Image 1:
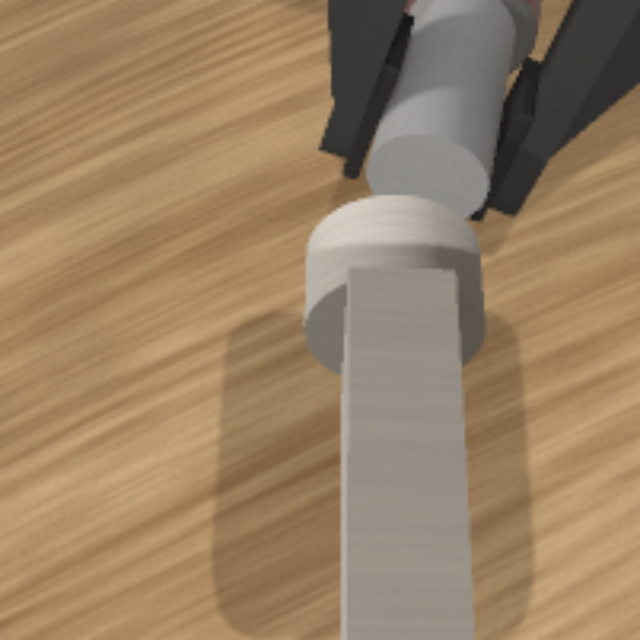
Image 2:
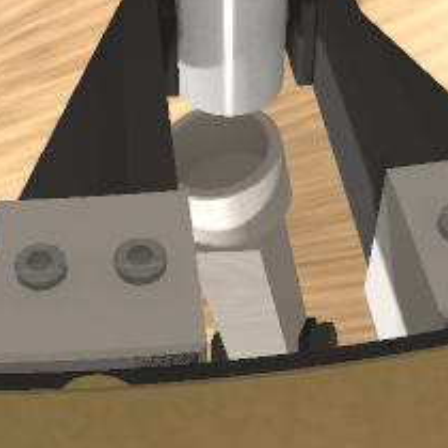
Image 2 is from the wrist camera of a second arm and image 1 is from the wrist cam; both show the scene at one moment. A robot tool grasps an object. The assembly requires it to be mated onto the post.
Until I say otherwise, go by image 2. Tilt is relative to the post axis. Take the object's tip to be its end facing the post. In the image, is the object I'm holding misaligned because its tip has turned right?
No
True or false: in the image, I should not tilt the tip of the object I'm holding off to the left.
True
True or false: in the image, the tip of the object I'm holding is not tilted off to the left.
False
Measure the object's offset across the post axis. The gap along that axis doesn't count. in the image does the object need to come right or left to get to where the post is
right
